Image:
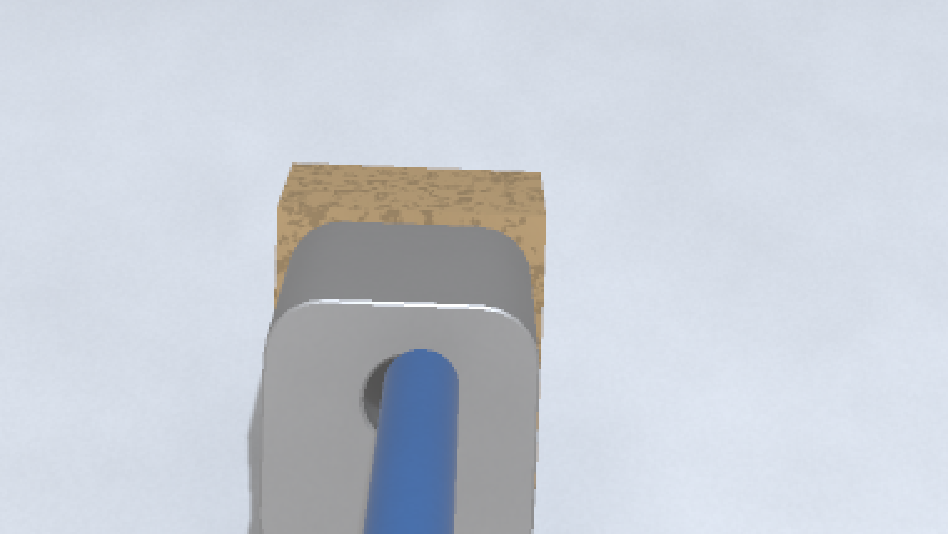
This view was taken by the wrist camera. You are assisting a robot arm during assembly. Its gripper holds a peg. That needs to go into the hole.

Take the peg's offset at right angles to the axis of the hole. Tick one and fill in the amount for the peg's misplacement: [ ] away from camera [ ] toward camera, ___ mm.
Toward camera, 3.4 mm
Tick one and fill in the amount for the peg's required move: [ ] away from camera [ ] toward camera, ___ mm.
Away from camera, 3.4 mm
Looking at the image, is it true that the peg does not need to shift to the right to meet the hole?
Yes
